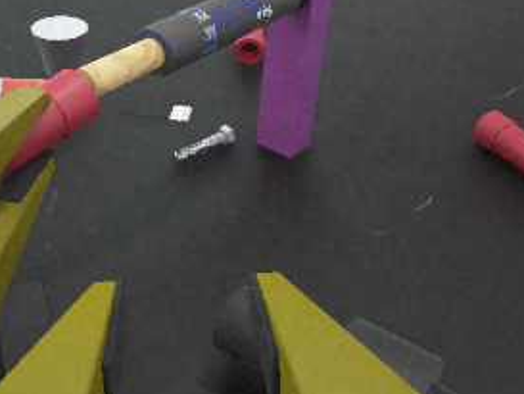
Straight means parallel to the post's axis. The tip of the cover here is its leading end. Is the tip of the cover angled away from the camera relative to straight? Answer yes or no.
no
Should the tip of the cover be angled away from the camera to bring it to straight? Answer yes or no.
yes
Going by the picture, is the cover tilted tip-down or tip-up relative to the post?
tip-up
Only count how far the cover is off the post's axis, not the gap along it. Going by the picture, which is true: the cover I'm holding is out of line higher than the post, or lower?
lower
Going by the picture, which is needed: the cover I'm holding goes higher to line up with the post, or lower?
higher
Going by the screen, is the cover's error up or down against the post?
The error is down on the screen.
